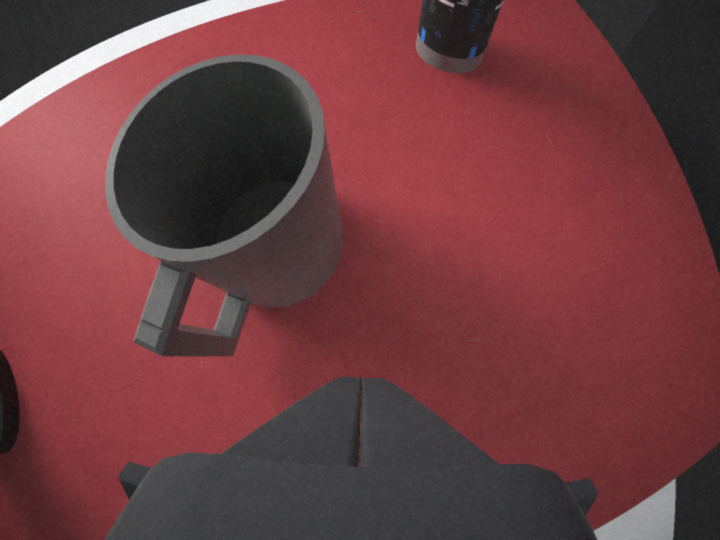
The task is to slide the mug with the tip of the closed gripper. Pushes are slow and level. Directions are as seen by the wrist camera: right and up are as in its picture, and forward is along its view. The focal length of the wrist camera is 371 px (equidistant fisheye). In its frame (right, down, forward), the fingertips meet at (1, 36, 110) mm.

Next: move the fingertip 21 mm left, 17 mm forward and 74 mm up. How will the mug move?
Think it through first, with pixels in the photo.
The push goes from (361, 389) to (302, 162).
In the photo, it goes mostly up.
The center of mass is at (247, 223). Projected to the push's height, it's at (222, 194).
The push's line passes right of the center of mass.
Pushing up, right of the center of mass, turns it counterclockwise.
Answer: It slides, and turns counterclockwise by about 25° (seen from above).

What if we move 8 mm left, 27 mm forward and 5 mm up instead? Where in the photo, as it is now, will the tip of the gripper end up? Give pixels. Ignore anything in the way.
(340, 353)

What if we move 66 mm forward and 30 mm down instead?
(361, 404)

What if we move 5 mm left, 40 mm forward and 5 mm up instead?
(349, 347)

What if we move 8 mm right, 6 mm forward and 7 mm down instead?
(385, 402)

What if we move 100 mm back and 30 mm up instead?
(378, 489)

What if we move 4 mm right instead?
(374, 388)
